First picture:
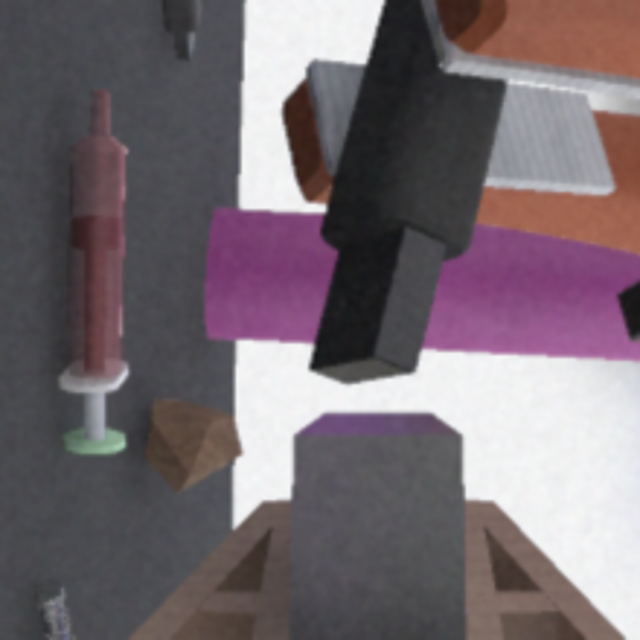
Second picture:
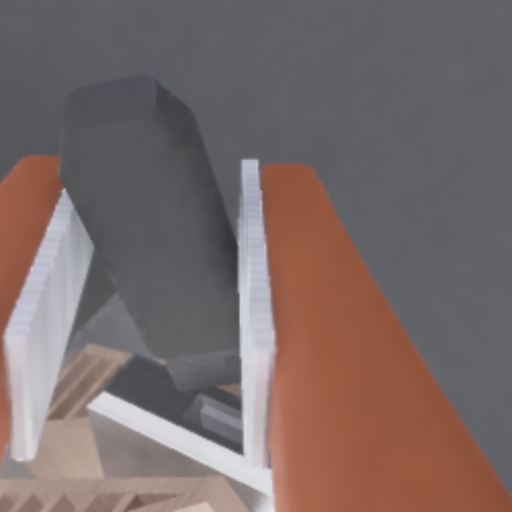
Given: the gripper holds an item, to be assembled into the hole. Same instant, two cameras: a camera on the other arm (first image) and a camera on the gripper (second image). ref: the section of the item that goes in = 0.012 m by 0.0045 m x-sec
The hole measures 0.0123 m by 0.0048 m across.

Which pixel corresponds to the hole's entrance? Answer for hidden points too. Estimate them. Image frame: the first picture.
[378, 462]
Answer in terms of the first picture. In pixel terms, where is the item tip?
[359, 372]
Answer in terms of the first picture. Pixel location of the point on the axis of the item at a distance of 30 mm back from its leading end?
[435, 71]
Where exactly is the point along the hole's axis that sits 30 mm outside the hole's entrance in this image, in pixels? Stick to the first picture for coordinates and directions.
[378, 142]
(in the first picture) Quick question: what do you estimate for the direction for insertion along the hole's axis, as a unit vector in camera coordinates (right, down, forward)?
[0.00, 0.97, -0.25]
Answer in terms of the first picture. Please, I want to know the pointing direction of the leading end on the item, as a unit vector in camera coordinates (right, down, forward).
[-0.23, 0.94, -0.23]
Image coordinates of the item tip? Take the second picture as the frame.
[221, 371]
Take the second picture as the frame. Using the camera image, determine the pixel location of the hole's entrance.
[227, 421]
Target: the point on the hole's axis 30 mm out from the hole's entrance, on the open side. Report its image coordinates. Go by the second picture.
[205, 253]
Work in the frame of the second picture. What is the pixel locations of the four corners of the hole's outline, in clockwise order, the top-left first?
[199, 393], [275, 426], [258, 452], [181, 417]
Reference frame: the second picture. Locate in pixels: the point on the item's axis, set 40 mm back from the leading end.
[138, 171]
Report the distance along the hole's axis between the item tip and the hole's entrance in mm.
7.6 mm
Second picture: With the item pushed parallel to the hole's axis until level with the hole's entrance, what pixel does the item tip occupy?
[226, 410]
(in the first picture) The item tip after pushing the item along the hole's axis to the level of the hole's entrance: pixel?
[359, 459]
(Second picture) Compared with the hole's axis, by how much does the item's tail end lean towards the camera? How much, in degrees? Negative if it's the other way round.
10
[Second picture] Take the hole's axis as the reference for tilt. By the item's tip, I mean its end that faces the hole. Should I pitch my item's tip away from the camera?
No.
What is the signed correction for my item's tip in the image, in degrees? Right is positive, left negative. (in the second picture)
-9°
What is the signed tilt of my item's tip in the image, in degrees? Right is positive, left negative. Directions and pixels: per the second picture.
9°
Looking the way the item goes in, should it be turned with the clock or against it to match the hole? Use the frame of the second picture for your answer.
With it
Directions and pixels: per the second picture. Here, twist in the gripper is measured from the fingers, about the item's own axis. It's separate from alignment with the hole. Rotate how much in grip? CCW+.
-3°
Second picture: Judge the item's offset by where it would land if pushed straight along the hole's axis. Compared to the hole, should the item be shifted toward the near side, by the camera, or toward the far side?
Toward the near side, 2.0 mm.
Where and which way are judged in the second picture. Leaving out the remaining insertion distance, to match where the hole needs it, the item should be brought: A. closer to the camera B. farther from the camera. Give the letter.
A
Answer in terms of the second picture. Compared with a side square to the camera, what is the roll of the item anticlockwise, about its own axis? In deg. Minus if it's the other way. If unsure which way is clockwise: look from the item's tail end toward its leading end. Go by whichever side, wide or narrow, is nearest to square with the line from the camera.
-18
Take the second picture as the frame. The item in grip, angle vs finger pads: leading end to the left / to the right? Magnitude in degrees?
Right, 14°
